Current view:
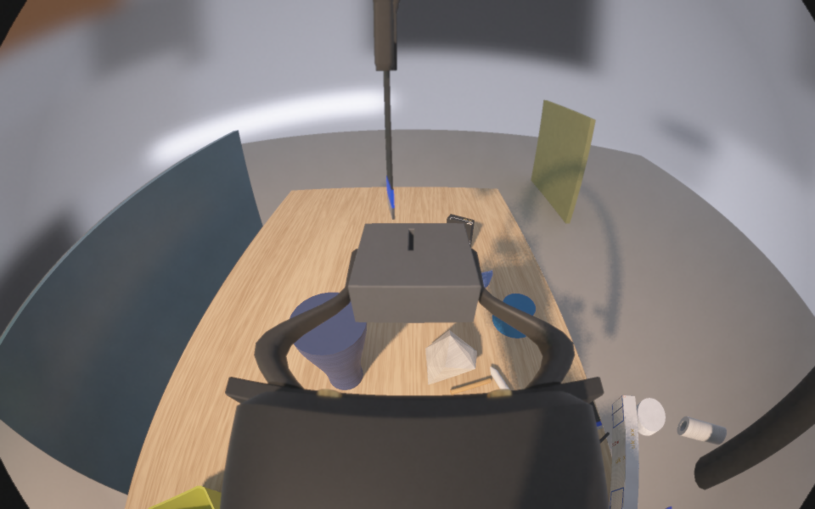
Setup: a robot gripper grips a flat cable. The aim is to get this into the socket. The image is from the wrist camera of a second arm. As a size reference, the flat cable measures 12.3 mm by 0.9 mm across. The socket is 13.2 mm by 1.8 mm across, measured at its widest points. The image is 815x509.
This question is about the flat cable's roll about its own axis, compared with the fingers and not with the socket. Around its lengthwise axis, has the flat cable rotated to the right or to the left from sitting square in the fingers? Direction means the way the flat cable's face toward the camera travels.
Right
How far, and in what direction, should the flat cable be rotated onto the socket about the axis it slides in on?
11 degrees clockwise
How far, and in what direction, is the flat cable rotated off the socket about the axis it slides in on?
11 degrees counterclockwise
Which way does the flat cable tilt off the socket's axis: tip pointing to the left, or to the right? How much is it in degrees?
0°
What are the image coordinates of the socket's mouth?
[411, 239]
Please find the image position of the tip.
[391, 210]
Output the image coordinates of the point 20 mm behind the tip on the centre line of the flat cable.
[388, 151]
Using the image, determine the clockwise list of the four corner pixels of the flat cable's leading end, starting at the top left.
[387, 202], [390, 202], [395, 219], [392, 219]
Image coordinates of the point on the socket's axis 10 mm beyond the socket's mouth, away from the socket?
[411, 213]
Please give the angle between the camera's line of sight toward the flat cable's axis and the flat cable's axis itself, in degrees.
62°
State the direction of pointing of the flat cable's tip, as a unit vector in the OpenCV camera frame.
[0.00, 0.81, 0.59]
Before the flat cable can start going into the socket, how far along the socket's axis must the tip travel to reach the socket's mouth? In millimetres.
11.5 mm
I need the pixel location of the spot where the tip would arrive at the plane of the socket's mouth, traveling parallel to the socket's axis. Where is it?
[392, 239]
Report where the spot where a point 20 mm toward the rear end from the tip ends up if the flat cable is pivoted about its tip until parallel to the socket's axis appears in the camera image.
[388, 151]
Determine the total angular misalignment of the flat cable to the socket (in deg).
0°
